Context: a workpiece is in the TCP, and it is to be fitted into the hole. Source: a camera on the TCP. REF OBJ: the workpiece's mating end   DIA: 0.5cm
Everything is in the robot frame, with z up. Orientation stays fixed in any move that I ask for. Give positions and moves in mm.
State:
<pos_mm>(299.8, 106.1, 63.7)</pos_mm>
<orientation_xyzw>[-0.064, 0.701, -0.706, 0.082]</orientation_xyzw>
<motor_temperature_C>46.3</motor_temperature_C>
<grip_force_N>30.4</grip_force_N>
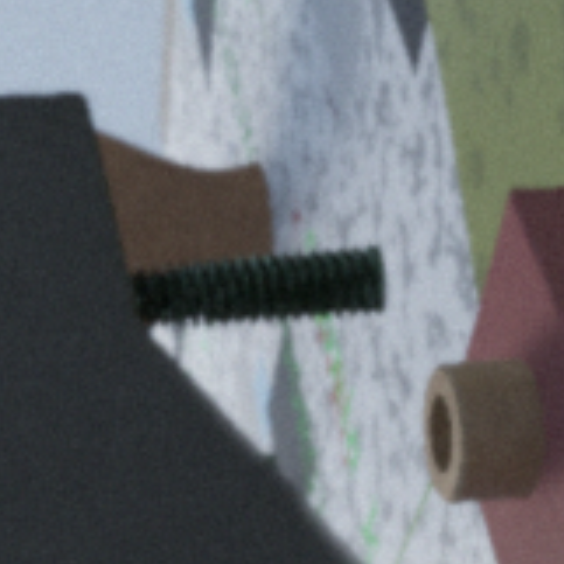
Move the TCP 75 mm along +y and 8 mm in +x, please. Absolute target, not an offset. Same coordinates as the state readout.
(307.8, 181.1, 63.7)

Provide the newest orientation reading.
[-0.064, 0.701, -0.706, 0.082]
